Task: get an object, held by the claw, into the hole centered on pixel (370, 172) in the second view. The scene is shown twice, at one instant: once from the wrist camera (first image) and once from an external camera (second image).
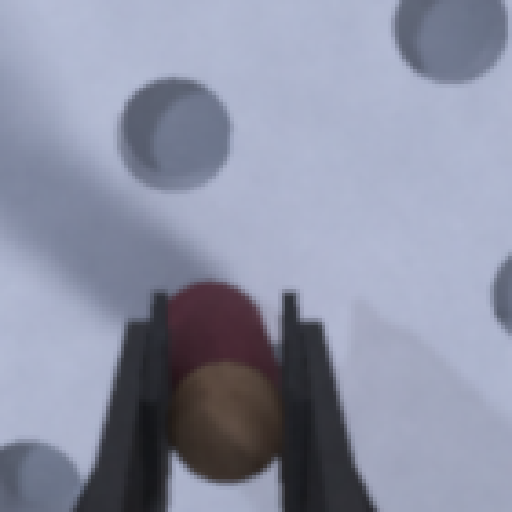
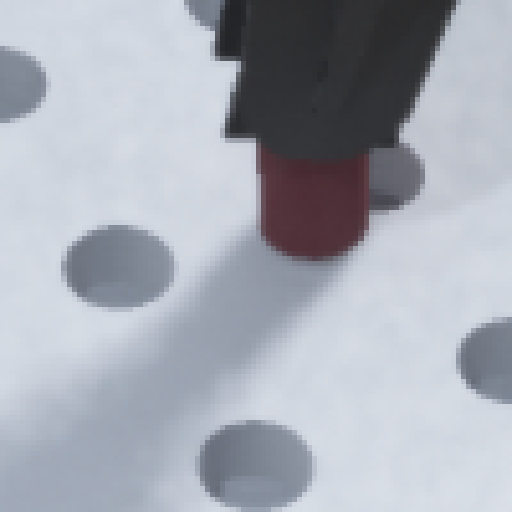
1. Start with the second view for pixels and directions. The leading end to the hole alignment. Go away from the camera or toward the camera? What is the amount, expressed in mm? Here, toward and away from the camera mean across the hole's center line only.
10.5 mm away
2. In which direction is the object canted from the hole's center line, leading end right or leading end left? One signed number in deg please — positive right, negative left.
+2
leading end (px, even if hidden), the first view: [209, 333]
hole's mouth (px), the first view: [283, 393]
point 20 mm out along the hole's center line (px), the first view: [290, 456]
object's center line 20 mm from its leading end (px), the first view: [219, 386]
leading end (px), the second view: [313, 224]
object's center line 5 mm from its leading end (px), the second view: [313, 195]
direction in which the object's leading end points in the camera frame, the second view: [-0.04, 0.69, 0.73]
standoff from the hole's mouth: 1.1 mm
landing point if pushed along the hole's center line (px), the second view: [313, 230]
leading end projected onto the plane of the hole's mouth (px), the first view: [209, 330]
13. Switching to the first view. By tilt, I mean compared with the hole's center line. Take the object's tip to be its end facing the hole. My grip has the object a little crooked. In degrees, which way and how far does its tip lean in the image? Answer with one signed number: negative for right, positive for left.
4°
